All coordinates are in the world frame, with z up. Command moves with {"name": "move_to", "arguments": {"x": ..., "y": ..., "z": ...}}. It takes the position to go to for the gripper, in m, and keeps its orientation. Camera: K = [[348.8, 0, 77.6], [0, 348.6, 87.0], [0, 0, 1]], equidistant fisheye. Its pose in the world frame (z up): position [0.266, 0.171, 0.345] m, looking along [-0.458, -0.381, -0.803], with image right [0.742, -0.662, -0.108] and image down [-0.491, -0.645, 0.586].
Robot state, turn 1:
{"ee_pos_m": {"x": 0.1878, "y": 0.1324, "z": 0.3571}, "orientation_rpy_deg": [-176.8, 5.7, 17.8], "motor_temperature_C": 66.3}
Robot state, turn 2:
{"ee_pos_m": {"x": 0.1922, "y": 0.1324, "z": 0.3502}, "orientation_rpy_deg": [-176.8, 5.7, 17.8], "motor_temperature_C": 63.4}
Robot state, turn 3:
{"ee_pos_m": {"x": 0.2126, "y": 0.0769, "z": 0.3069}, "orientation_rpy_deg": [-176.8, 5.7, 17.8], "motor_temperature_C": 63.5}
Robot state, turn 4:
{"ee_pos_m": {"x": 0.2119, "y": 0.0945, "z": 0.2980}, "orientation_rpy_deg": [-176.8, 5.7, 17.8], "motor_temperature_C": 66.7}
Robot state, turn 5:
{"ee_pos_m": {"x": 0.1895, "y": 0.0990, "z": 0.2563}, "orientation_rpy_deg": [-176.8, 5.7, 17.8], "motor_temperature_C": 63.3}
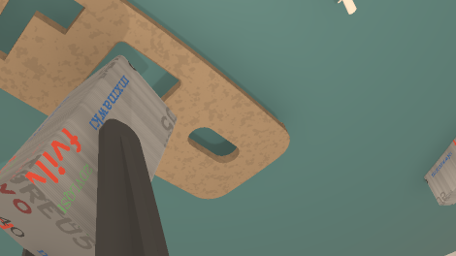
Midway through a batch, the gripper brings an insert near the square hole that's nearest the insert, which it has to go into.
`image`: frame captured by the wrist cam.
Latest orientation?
[-176.8, 5.7, 17.8]
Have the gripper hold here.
{"name": "move_to", "arguments": {"x": 0.1895, "y": 0.0990, "z": 0.2563}}
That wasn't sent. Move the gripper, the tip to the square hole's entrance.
{"name": "move_to", "arguments": {"x": 0.1891, "y": 0.0926, "z": 0.2359}}
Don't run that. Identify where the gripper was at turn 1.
{"x": 0.1878, "y": 0.1324, "z": 0.3571}
